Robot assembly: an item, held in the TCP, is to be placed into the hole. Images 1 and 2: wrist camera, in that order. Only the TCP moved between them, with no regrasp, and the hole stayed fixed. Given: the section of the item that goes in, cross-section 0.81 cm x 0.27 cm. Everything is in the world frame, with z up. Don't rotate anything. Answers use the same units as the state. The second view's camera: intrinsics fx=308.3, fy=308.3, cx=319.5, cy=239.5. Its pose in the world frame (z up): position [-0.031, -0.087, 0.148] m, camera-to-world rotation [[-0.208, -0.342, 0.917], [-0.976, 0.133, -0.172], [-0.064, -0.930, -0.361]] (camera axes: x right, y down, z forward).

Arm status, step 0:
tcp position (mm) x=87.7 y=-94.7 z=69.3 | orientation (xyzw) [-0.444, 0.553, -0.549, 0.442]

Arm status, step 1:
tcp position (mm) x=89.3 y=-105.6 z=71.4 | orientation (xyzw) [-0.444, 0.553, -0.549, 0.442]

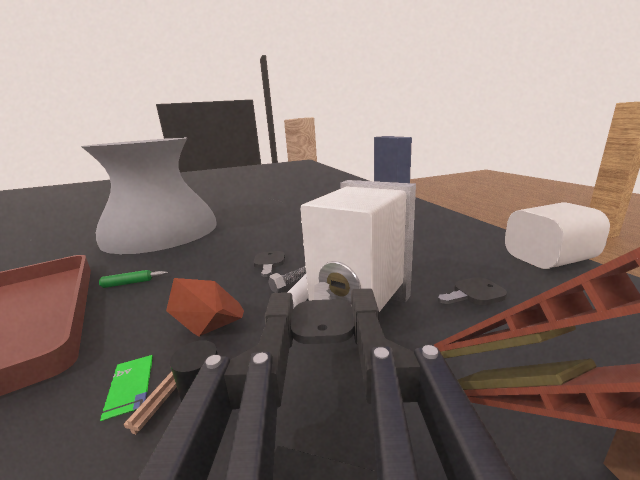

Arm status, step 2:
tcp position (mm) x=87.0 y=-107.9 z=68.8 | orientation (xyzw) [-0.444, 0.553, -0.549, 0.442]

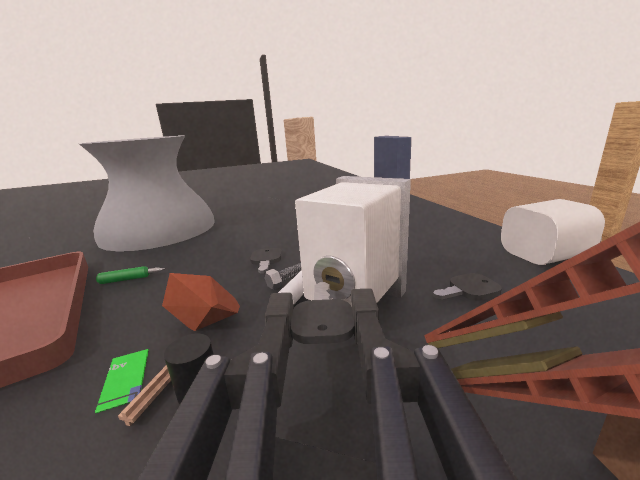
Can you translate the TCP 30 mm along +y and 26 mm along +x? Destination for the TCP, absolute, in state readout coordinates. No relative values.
x=113.0 y=-77.9 z=68.8
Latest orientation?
[-0.444, 0.553, -0.549, 0.442]
